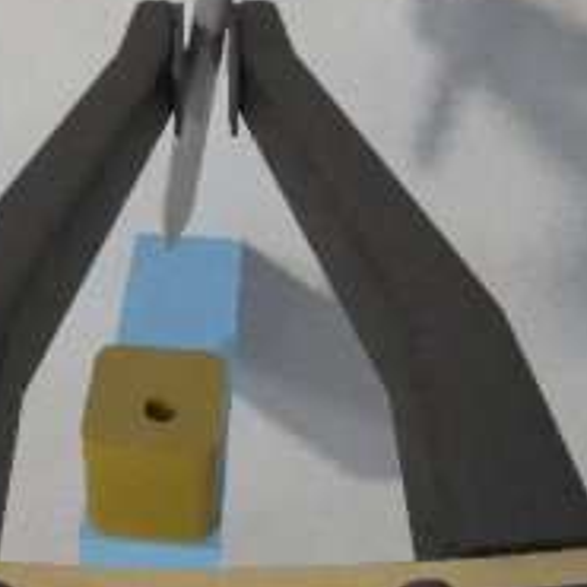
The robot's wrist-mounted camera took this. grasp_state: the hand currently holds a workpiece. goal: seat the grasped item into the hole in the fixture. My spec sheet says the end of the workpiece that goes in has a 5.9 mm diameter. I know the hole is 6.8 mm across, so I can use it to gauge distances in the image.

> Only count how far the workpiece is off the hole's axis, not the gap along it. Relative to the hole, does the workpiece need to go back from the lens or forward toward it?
Forward toward the lens, 10 mm.
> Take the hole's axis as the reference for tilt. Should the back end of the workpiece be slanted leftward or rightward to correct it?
It should be slanted leftward.
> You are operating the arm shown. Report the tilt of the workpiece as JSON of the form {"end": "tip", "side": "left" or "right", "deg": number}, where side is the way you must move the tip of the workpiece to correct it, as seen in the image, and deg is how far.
{"end": "tip", "side": "right", "deg": 7}
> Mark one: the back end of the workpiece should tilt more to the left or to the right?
left
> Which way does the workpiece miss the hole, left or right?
right
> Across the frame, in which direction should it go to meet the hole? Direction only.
left
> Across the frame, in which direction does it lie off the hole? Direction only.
right
